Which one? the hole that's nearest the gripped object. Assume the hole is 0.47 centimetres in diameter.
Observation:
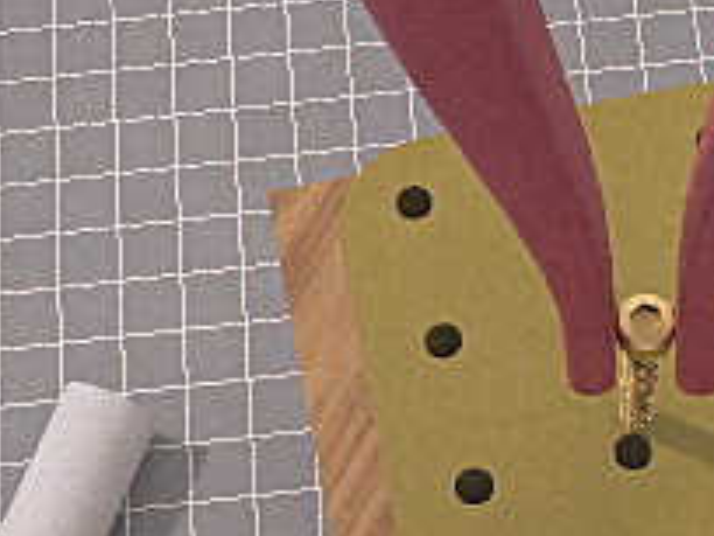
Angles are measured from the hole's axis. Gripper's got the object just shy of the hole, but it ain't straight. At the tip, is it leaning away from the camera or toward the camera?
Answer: Away
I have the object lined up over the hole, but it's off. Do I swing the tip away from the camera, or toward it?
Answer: Toward the camera.
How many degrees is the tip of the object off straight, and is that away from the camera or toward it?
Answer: 5°, away from the camera
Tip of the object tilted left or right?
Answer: Left
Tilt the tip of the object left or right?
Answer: Right
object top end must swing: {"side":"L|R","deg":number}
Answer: {"side":"L","deg":2}
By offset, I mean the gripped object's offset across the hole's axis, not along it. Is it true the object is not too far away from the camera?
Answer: No
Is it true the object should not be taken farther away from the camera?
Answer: Yes
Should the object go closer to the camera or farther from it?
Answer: Closer
